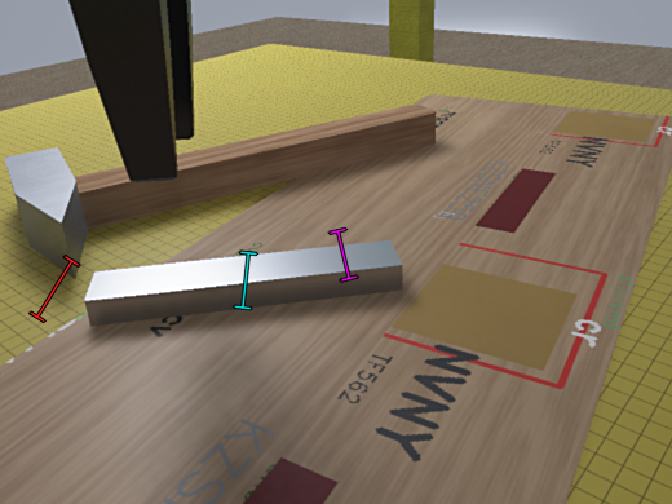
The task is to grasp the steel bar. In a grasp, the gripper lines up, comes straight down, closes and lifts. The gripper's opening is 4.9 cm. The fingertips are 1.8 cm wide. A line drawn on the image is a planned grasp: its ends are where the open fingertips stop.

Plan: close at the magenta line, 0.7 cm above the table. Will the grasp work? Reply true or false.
false
